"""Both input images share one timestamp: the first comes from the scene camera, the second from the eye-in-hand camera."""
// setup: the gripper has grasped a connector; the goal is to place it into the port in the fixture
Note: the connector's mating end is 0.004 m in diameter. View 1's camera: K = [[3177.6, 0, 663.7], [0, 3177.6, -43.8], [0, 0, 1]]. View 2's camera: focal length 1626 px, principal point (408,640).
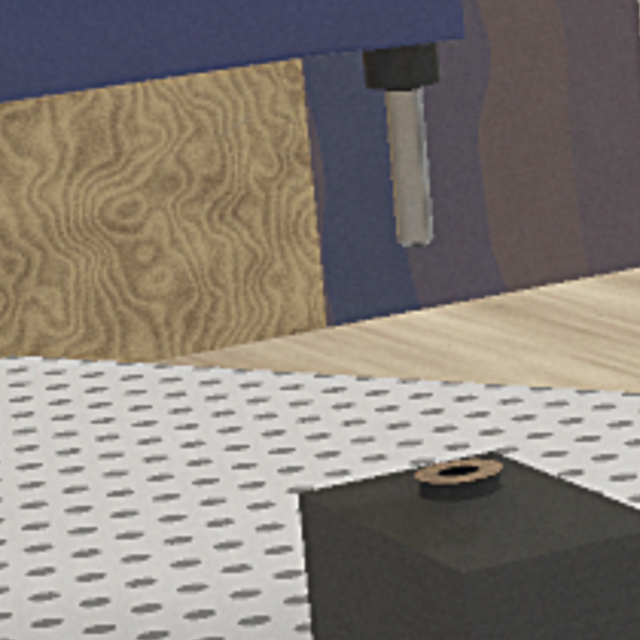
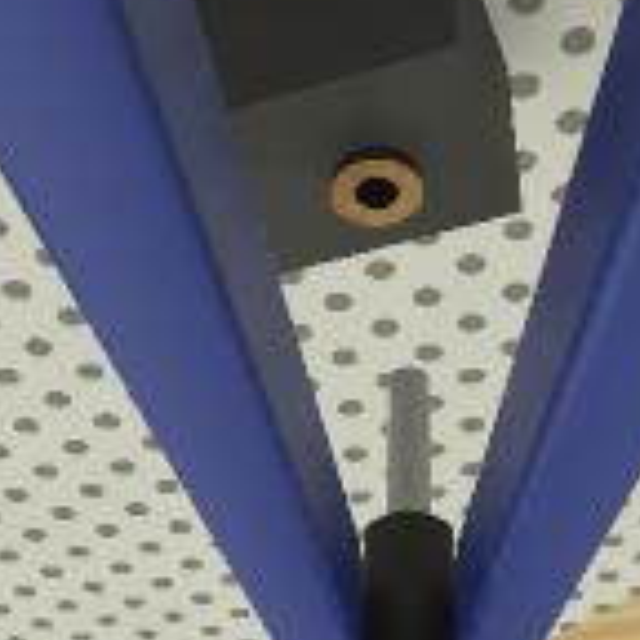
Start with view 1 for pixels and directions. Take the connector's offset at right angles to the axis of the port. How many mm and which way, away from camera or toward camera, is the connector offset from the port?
2.1 mm away from the camera.

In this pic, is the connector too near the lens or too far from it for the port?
Too far

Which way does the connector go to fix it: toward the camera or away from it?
Toward the camera, 2.1 mm.

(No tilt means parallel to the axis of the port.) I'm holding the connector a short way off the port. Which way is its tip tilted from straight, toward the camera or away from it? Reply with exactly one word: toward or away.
away

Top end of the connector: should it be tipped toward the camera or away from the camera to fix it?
away

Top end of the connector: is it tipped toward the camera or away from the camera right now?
toward

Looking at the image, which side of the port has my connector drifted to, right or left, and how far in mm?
Left, 2.3 mm

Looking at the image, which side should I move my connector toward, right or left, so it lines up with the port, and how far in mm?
Right, 2.3 mm
